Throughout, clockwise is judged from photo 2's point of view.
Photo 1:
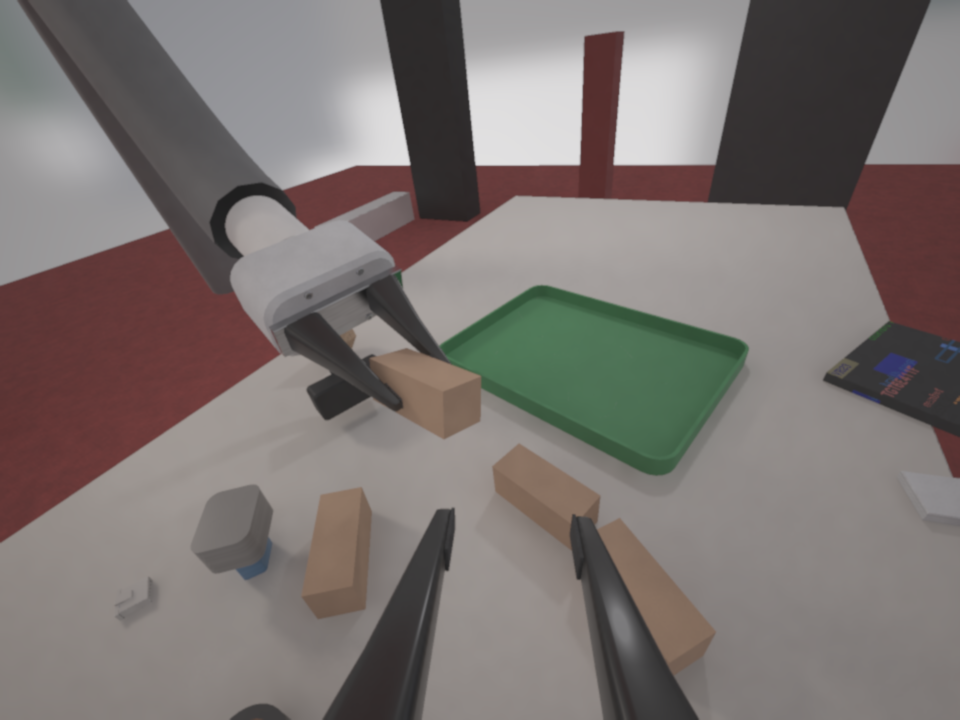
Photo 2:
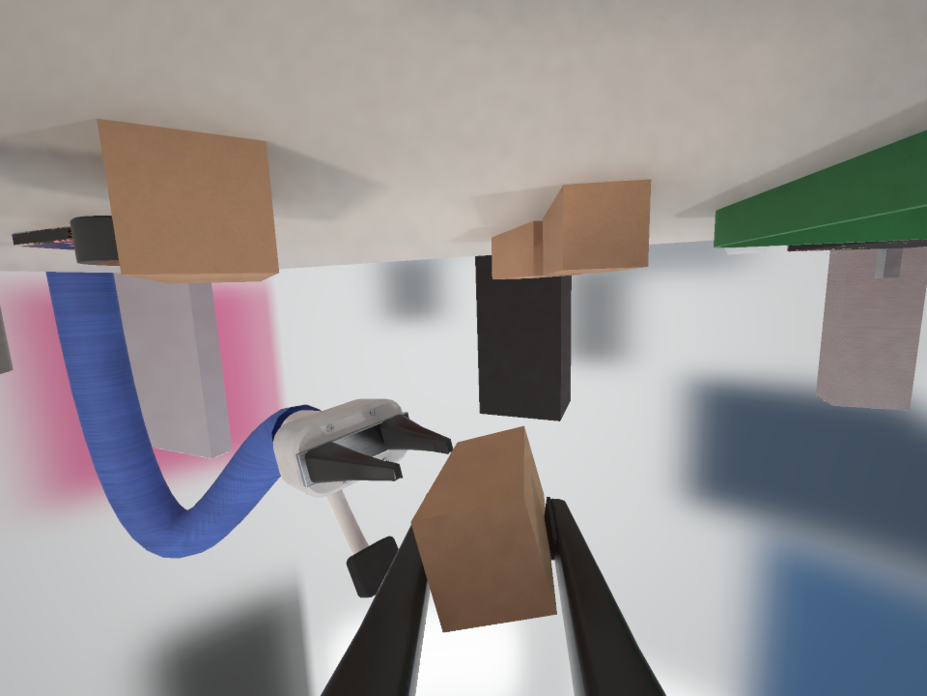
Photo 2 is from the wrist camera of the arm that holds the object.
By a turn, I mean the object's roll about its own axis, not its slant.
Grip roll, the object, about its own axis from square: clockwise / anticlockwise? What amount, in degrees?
Anticlockwise, 18 degrees

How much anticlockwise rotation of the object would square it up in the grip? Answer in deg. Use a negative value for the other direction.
-18
